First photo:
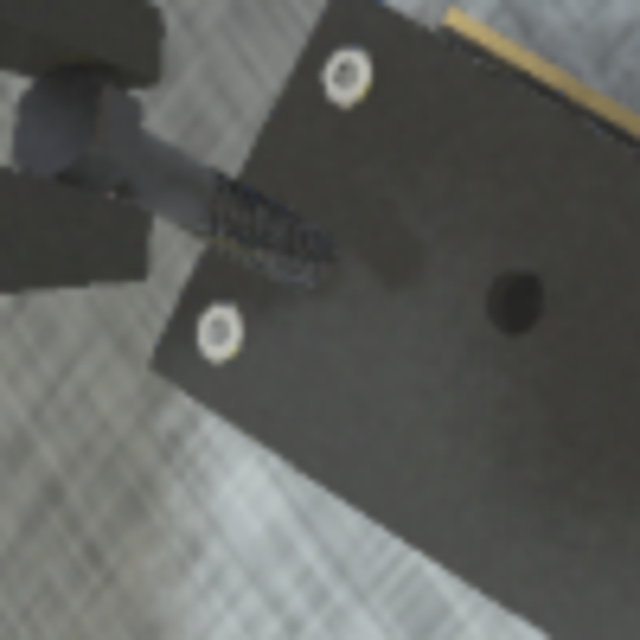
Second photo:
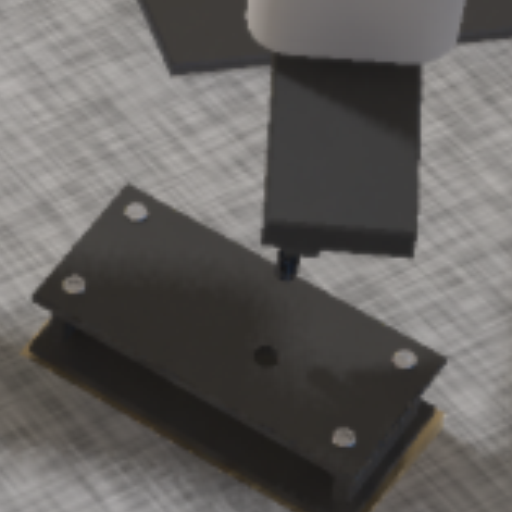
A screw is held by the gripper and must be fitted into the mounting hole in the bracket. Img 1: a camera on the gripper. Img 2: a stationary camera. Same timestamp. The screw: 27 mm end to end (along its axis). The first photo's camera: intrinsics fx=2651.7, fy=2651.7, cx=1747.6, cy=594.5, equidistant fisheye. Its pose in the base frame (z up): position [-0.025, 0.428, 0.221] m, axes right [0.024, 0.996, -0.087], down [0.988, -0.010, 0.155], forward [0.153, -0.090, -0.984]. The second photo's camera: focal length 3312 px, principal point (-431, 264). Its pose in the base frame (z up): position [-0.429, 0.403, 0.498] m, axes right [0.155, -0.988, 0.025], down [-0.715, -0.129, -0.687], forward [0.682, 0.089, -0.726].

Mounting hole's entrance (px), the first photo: (515, 301)
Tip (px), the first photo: (309, 258)
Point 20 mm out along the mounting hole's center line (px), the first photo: (373, 267)
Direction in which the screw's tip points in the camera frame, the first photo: [0.00, 0.14, 0.99]
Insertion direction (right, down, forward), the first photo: [0.00, 0.00, 1.00]
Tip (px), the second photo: (286, 272)
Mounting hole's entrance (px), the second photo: (266, 356)
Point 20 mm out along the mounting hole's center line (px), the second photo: (276, 292)
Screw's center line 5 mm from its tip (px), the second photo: (288, 258)
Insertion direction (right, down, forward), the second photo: [0.09, 0.58, 0.81]
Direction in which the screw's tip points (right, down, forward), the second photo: [0.11, 0.45, 0.88]
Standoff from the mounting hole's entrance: 26 mm
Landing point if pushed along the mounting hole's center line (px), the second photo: (273, 356)
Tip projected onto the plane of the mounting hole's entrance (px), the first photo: (500, 303)

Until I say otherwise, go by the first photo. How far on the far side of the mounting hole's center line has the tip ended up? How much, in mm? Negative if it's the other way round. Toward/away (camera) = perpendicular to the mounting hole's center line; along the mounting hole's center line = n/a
1

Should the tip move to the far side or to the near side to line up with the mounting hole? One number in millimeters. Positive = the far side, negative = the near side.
-1

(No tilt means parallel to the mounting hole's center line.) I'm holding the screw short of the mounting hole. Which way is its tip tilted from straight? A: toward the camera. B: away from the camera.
A

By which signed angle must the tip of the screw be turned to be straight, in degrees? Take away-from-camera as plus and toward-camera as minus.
+2.0°

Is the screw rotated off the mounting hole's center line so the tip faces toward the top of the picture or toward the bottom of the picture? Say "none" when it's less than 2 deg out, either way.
Down
